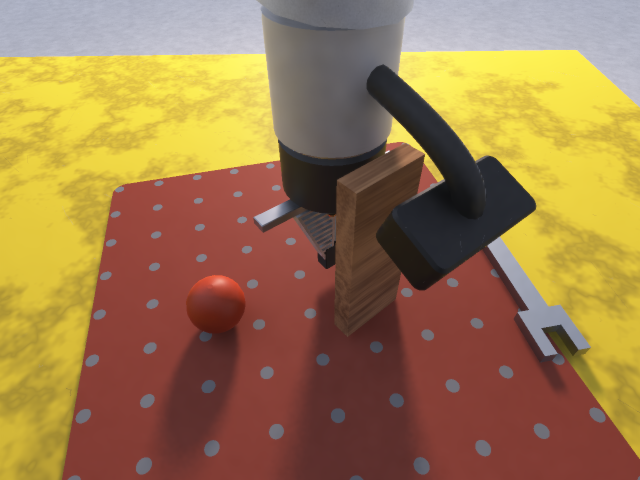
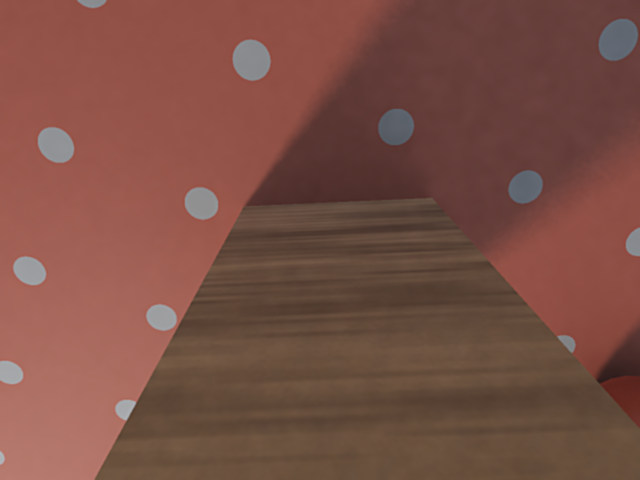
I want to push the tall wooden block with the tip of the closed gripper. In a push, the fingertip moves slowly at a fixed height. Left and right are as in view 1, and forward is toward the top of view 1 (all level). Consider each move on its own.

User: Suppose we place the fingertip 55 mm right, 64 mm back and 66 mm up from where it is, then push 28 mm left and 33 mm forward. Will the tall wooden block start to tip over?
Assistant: Yes.

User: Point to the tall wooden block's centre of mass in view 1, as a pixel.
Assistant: (372, 252)

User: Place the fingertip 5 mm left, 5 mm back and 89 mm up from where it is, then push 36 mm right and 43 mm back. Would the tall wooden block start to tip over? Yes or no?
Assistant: Yes

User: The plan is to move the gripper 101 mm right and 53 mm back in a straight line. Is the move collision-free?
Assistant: No

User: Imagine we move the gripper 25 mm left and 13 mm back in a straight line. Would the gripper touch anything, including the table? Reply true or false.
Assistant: false

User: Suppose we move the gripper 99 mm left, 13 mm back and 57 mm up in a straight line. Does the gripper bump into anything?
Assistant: No.

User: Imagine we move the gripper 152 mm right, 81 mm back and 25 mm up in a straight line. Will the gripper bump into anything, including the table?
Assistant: Yes.
